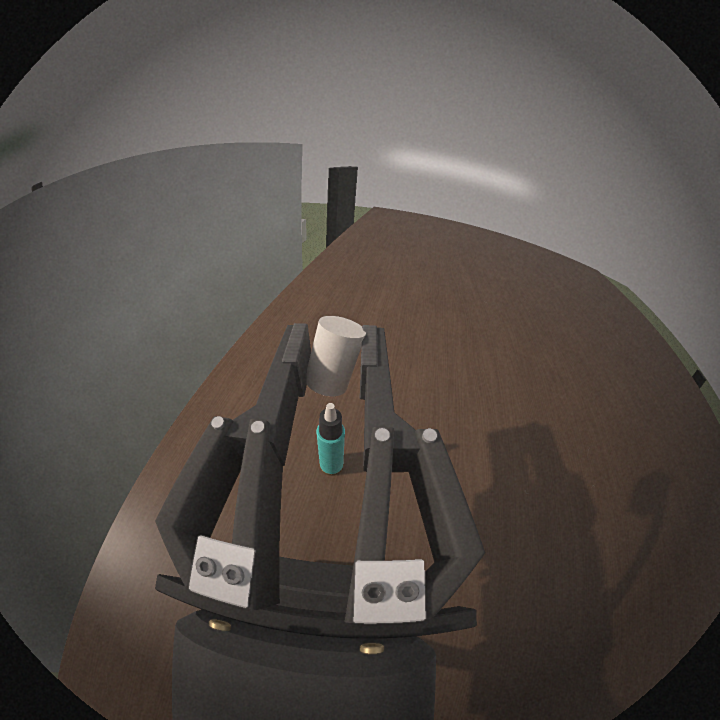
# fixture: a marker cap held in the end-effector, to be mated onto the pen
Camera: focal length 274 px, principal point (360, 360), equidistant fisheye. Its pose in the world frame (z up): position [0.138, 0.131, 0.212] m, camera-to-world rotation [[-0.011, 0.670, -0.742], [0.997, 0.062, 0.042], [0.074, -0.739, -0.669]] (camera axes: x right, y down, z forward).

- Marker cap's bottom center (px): (326, 382)
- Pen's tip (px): (330, 406)
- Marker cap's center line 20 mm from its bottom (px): (336, 347)
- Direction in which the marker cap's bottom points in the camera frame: [-0.29, 0.84, 0.46]
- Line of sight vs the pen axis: 38 degrees
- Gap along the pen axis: 33.0 mm
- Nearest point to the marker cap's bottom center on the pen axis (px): (330, 366)
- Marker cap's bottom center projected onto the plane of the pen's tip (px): (327, 421)
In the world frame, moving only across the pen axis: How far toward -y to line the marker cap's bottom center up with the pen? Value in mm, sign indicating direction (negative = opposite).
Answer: -0.9
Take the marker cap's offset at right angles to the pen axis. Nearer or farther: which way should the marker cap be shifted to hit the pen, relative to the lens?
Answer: Farther
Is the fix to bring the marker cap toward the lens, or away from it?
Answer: Away from the lens, 11.6 mm.
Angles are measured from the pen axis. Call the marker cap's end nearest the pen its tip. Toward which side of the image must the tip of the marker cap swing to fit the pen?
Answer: Right
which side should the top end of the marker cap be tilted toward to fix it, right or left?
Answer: left
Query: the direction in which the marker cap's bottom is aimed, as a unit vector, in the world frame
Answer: [0.22, -0.22, -0.95]
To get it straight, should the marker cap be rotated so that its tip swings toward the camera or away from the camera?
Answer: Away from the camera
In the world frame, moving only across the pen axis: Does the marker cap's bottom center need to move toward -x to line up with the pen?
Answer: Yes
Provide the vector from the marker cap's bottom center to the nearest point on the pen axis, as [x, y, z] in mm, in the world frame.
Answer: [-11.7, 0.9, 0.0]
